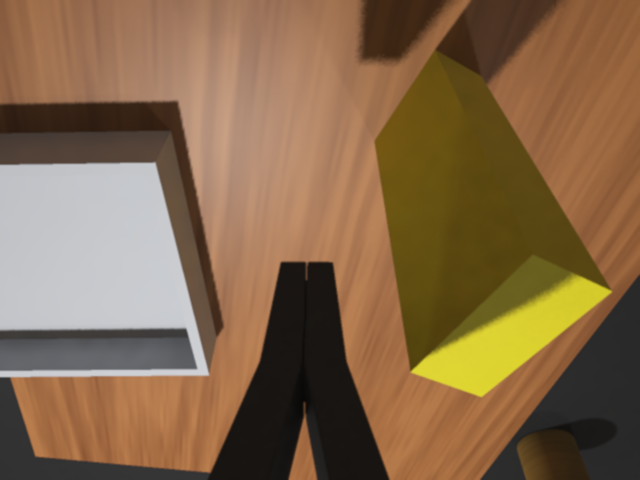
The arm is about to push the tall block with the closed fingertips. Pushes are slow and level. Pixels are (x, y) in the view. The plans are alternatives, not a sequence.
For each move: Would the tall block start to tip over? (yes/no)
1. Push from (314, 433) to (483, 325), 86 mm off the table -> yes
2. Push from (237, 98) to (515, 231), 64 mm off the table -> yes
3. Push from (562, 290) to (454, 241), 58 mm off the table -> yes
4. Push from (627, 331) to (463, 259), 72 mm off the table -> yes
